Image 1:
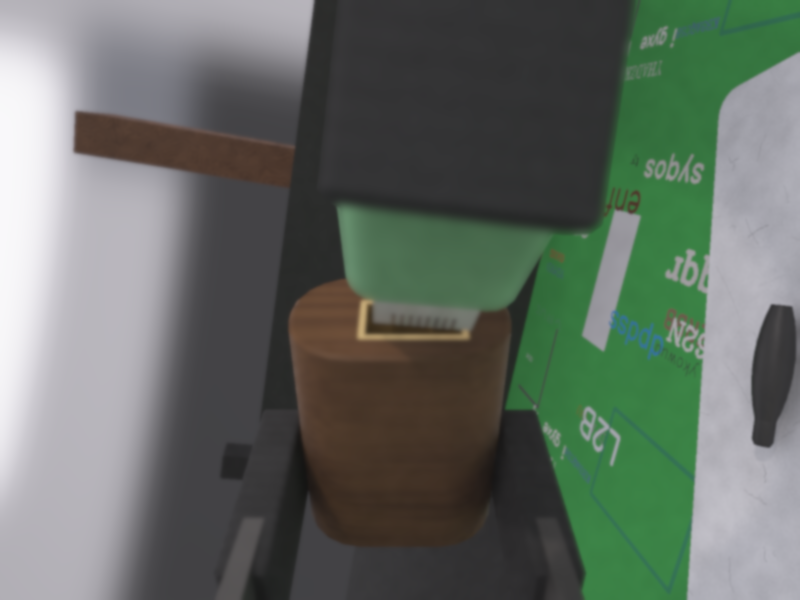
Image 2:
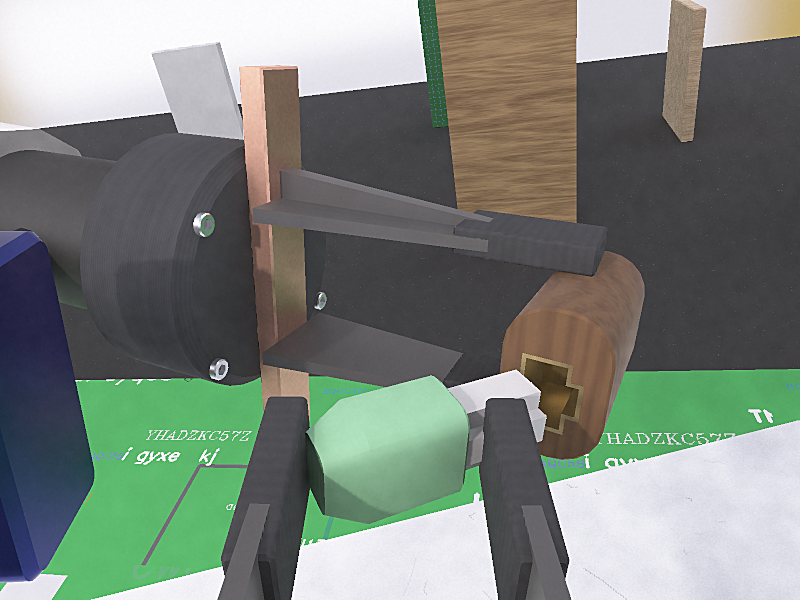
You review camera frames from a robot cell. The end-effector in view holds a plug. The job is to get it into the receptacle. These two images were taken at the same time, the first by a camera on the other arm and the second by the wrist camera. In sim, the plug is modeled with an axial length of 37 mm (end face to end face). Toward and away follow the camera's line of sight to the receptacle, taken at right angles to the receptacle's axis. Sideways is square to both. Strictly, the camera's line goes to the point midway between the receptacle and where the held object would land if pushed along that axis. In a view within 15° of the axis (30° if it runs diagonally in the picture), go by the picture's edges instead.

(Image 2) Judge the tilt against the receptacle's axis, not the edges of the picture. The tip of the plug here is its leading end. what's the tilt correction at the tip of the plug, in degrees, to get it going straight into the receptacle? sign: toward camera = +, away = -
-15°
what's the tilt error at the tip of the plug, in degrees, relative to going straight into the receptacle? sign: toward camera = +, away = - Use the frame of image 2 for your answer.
+15°
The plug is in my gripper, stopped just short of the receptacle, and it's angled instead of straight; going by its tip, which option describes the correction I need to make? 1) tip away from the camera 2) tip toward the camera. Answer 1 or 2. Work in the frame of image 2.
1
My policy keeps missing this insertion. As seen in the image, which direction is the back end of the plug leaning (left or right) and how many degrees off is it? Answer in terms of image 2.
Left, 33 degrees
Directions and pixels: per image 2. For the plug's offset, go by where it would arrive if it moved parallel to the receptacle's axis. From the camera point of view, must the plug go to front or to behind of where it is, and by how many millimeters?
To front, 2 mm
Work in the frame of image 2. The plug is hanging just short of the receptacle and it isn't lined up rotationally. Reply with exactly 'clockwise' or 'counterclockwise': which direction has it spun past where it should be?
clockwise
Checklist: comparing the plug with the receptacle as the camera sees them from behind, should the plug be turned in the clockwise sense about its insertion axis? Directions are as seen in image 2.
No
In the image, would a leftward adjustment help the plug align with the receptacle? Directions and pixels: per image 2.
No
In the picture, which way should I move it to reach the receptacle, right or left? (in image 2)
right
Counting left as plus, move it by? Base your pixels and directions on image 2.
-1 mm
